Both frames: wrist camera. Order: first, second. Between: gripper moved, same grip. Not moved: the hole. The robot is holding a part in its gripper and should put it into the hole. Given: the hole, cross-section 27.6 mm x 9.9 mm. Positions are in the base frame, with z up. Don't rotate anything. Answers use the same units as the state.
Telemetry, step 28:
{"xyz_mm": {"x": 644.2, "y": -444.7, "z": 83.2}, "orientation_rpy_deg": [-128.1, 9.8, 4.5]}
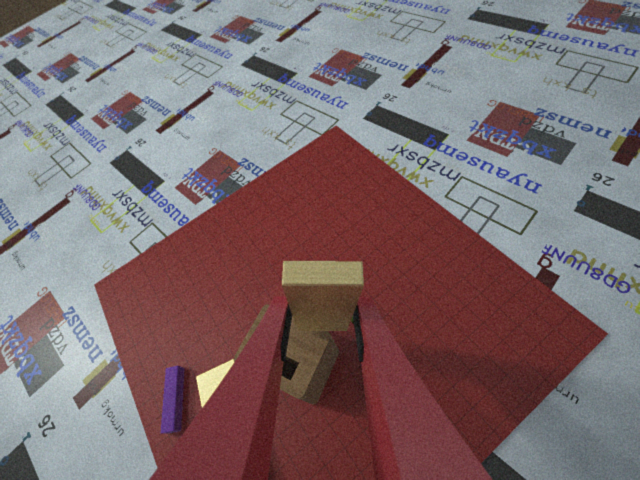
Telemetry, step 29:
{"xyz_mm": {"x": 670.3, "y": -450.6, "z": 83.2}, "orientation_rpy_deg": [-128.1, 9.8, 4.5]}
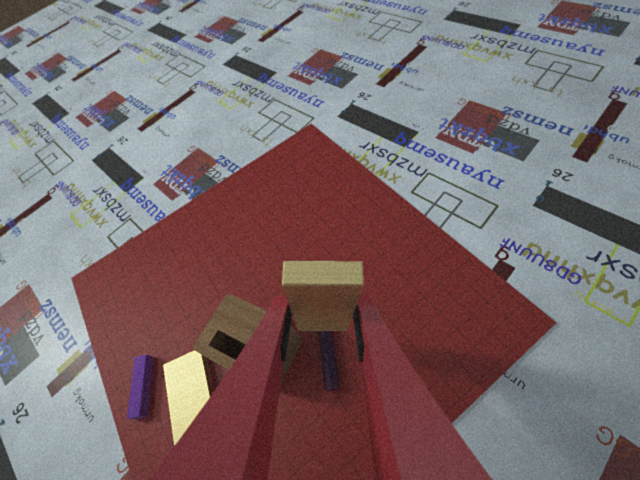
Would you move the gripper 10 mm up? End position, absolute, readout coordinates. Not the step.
{"x": 670.3, "y": -450.6, "z": 93.2}
